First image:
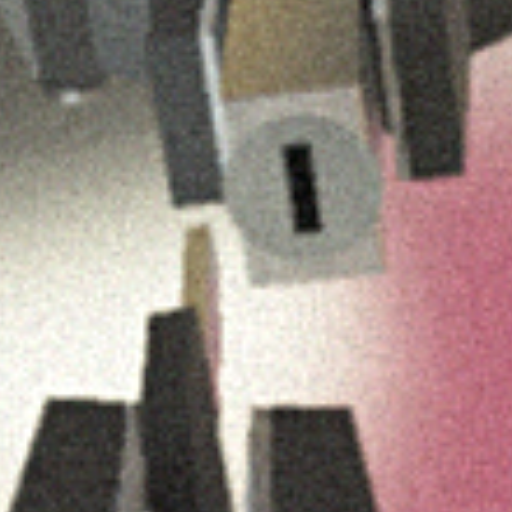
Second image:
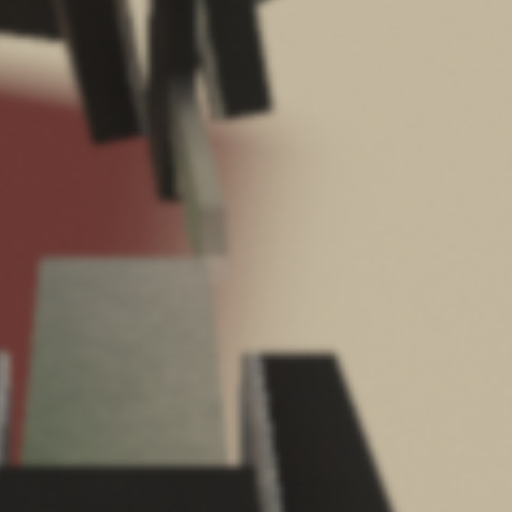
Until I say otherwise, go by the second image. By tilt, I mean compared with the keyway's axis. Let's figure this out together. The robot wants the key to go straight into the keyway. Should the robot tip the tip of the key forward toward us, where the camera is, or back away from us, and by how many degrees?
Forward toward us, 4 degrees.

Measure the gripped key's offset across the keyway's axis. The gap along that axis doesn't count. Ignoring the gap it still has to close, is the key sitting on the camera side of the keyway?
Yes

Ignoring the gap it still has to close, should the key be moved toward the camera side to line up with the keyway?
No

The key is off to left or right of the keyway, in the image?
Right

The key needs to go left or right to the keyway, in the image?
Left

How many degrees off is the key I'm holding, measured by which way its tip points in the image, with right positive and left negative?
3°

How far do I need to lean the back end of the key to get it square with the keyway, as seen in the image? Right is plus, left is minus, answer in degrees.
3°
